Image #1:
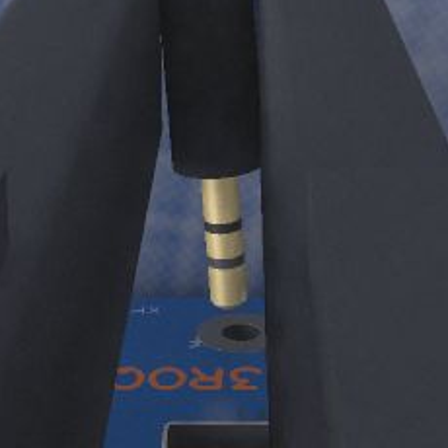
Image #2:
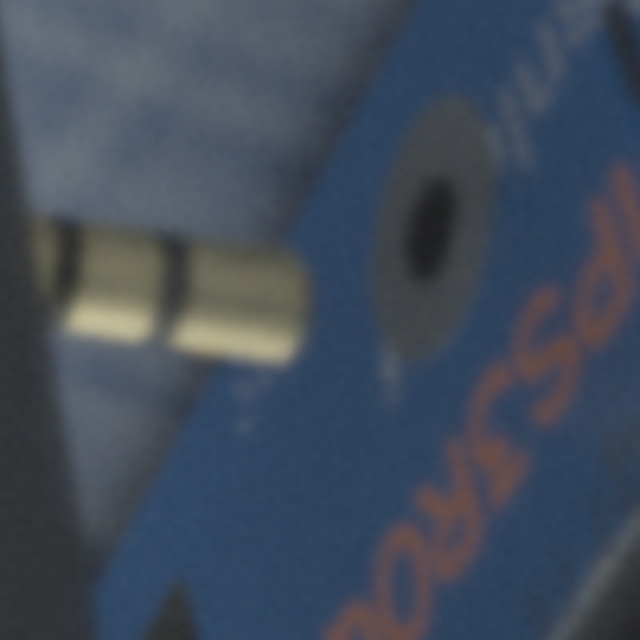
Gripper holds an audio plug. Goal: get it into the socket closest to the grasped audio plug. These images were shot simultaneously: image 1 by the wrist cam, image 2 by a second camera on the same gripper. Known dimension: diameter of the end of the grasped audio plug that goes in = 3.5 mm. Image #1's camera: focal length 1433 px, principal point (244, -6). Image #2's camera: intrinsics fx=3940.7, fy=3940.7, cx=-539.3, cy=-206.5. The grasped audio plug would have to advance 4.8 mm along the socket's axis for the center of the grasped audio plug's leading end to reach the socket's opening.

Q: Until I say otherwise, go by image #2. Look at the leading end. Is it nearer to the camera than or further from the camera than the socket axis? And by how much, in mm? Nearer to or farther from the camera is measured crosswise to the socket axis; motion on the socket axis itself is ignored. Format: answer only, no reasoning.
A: 2.2 mm nearer

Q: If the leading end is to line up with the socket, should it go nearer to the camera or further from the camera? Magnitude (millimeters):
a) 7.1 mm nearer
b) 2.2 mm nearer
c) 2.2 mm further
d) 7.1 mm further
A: c
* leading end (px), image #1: (229, 303)
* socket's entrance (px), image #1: (241, 332)
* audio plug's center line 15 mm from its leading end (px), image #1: (217, 153)
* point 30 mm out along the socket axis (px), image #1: (241, 37)
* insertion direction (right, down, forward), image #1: [0.00, 0.98, 0.21]
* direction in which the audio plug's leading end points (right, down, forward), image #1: [0.07, 0.98, 0.21]
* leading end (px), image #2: (300, 308)
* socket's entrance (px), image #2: (432, 228)
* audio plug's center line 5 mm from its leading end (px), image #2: (149, 285)
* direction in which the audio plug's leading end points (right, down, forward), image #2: [0.98, 0.16, 0.11]
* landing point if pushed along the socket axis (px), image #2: (441, 336)
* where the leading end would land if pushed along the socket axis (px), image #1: (229, 350)
